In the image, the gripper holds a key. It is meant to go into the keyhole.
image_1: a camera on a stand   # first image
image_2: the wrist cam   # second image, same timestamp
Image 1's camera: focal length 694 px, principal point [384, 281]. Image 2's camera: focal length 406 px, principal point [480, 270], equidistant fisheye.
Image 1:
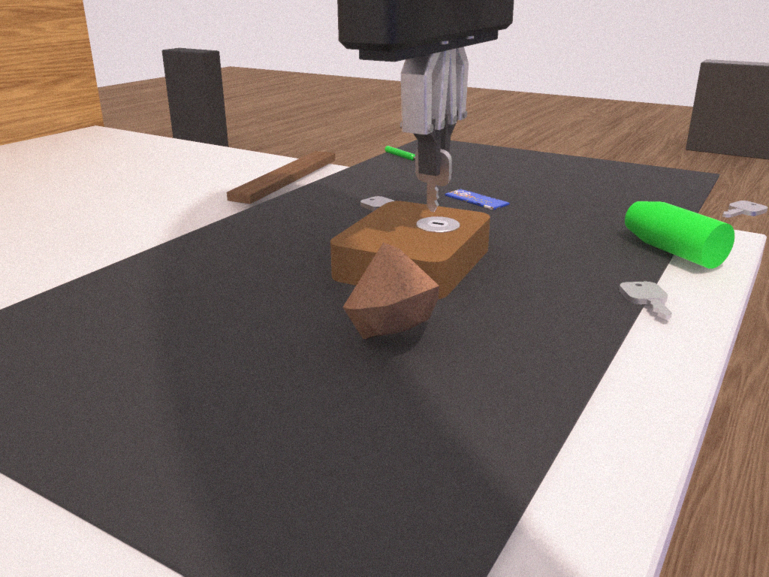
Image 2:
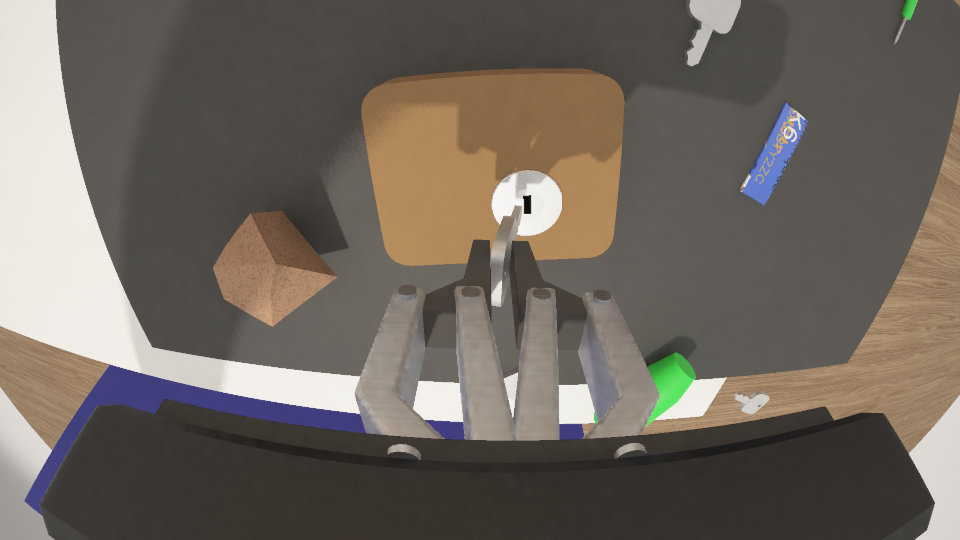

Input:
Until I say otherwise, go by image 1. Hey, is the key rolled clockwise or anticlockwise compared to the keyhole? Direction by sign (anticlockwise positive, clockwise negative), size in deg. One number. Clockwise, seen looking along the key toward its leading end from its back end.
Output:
-5

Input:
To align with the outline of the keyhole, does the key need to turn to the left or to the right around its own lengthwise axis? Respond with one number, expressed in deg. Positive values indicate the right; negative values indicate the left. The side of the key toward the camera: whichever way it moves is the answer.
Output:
5

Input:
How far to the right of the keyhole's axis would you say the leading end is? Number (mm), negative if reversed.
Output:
-3

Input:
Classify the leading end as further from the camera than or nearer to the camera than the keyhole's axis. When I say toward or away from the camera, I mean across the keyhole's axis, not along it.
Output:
nearer

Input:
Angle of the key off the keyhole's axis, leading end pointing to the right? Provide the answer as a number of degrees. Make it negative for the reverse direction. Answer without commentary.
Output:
1

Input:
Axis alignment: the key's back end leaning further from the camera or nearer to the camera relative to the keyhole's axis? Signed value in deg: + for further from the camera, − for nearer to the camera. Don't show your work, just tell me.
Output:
-13

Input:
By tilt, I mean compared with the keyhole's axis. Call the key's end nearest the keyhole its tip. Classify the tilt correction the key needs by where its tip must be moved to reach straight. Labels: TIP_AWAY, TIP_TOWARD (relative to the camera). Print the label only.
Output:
TIP_TOWARD
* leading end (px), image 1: [433, 210]
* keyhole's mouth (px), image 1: [438, 223]
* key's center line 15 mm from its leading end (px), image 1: [433, 190]
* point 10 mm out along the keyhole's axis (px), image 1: [438, 208]
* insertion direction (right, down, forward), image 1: [0.00, 0.91, 0.41]
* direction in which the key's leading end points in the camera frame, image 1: [0.04, 0.79, 0.61]
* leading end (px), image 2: [518, 210]
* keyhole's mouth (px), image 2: [527, 204]
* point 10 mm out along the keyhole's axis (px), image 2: [529, 215]
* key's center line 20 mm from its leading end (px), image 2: [509, 239]
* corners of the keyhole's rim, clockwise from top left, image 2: [523, 195], [531, 195], [531, 213], [523, 214]
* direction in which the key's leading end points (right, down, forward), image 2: [0.23, -0.59, 0.77]
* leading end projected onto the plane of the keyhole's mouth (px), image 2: [517, 200]
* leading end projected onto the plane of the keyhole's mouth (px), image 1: [432, 225]

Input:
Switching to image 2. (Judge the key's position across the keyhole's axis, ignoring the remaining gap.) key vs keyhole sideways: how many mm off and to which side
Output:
4 mm, left

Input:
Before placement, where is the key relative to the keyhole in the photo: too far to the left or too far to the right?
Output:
It's too far to the left.
